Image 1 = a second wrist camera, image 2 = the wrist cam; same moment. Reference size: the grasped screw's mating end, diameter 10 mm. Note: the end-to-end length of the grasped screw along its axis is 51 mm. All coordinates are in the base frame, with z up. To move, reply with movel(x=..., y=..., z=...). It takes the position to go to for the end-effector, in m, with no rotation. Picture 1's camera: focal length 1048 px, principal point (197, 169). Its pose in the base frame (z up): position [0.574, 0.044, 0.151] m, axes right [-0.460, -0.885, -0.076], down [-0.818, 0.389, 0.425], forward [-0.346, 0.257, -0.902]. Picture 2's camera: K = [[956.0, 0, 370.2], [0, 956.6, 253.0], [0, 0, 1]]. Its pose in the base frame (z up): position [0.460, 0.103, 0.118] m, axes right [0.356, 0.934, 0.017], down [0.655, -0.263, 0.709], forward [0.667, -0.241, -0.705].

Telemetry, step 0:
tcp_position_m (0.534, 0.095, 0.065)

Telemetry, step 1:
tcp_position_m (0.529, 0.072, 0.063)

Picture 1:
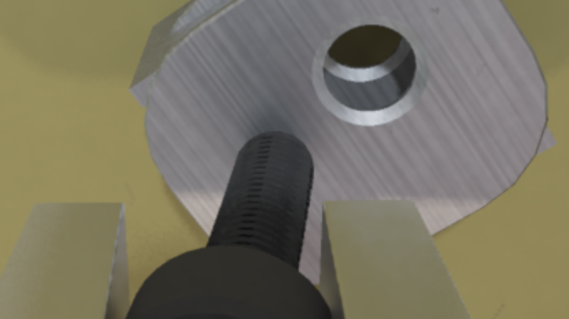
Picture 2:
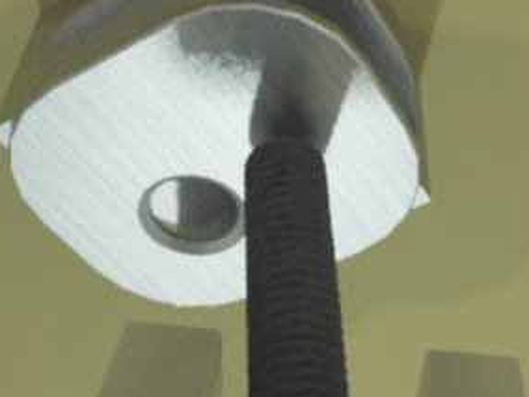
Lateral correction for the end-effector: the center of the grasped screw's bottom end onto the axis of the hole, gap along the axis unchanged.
movel(x=0.534, y=0.057, z=0.063)
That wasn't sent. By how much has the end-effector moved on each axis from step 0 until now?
(-0.005, -0.023, -0.002)
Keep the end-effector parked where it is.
movel(x=0.529, y=0.072, z=0.063)
